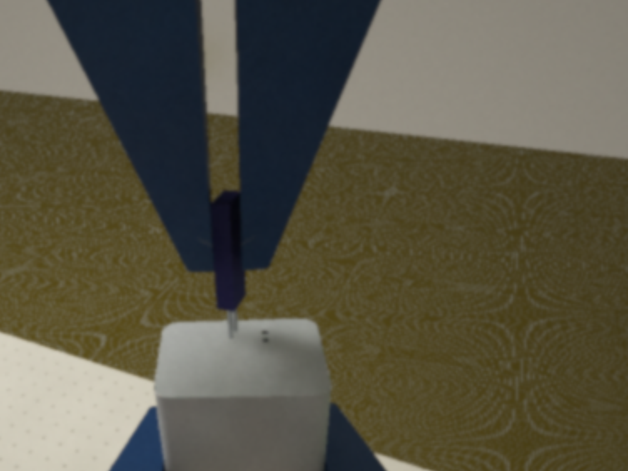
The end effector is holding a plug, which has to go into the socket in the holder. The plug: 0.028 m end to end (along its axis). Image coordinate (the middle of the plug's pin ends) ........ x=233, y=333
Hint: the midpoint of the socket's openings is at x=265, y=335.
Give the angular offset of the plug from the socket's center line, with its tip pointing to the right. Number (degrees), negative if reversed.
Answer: 1
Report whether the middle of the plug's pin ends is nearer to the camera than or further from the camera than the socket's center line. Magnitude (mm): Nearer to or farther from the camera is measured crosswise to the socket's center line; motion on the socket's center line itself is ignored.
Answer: 0.7 mm further
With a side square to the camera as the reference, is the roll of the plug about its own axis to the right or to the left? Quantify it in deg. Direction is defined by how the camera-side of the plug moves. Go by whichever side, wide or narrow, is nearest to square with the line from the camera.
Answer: Can't tell exactly from this view: probably between 44° left and 8° left. A closer look or another angle would help.
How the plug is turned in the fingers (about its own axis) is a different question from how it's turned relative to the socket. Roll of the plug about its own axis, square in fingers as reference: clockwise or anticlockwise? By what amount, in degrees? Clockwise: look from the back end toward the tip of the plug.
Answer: Unclear from this view: somewhere between 31° clockwise and 5° anticlockwise. A closer look or another angle would help.
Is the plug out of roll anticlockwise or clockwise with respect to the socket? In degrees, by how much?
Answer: Unclear from this view: somewhere between 44° clockwise and 8° clockwise. A closer look or another angle would help.
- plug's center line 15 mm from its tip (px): x=229, y=265
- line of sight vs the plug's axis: 55°
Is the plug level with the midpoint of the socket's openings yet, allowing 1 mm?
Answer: yes
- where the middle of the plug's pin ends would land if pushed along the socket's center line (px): x=233, y=334
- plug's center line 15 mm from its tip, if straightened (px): x=230, y=266
